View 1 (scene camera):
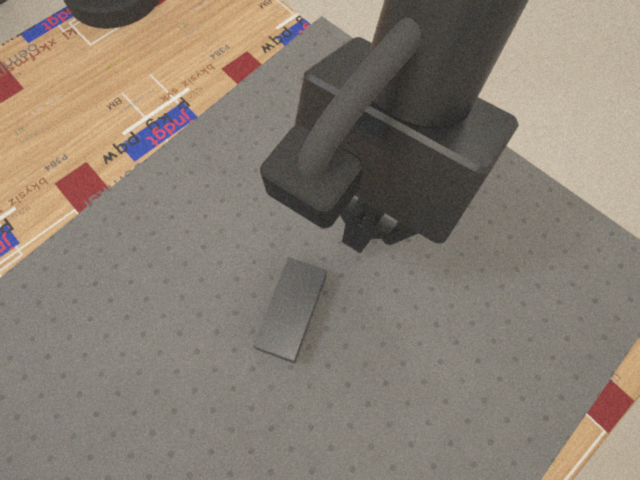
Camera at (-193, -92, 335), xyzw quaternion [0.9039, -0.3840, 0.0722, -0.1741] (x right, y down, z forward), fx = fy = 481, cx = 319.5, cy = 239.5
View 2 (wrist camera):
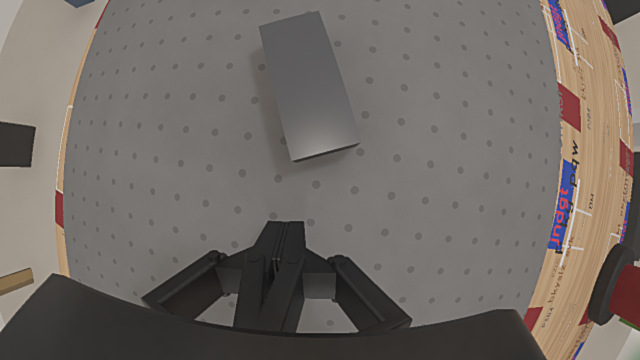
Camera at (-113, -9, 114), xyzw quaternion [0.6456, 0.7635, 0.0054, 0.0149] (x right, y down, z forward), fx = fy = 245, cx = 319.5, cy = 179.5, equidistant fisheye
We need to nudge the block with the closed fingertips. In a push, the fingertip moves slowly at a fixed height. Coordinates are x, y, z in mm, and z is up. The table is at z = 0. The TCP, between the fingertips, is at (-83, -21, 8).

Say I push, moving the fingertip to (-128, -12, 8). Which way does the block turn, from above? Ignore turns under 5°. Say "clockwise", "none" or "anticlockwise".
anticlockwise

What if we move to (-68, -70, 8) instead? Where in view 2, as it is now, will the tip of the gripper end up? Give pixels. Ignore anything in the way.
(188, 241)

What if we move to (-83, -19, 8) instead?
(290, 234)
